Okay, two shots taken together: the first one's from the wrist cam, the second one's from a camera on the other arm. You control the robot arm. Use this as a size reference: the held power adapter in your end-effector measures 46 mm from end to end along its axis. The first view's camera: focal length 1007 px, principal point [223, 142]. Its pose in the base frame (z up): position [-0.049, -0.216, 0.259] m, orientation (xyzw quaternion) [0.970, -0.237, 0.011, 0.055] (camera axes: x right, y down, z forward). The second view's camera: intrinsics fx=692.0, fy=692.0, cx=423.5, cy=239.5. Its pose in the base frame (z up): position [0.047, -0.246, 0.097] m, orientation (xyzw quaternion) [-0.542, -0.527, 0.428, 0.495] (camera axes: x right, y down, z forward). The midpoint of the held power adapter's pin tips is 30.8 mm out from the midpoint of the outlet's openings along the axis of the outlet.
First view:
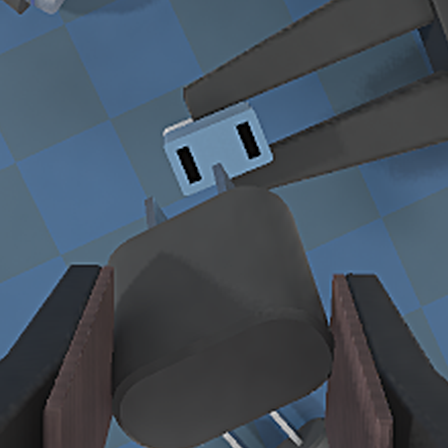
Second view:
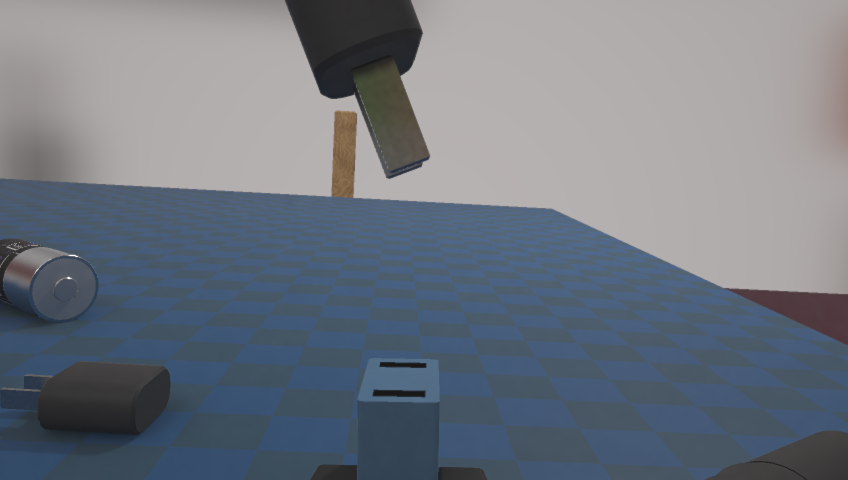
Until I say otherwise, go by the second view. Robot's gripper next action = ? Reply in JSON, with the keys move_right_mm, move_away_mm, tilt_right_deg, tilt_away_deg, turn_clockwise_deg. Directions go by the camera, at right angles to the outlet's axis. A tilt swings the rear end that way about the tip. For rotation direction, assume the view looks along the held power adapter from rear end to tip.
{"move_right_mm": -0.6, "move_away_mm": -6.7, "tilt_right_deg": 22, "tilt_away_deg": -5, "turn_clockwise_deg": 7}

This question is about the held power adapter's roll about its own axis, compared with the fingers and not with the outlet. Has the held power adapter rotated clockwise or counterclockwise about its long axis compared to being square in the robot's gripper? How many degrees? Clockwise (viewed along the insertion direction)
28.3° counterclockwise
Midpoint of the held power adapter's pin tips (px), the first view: [190, 193]
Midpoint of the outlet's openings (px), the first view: [218, 152]
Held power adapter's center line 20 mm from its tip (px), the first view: [203, 265]
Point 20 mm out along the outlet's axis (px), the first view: [224, 169]
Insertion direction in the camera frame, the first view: [-0.06, -0.14, 0.99]
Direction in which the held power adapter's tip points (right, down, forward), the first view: [-0.13, -0.50, 0.86]
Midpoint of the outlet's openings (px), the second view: [401, 378]
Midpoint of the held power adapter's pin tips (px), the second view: [407, 170]
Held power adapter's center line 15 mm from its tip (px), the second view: [372, 77]
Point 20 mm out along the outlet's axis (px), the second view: [403, 246]
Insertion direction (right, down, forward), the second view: [-0.02, 0.99, 0.14]
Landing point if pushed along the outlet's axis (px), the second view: [405, 364]
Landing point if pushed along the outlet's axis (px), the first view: [186, 164]

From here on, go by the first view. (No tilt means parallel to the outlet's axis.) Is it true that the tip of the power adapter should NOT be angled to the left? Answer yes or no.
yes

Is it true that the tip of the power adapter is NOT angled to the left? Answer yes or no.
no
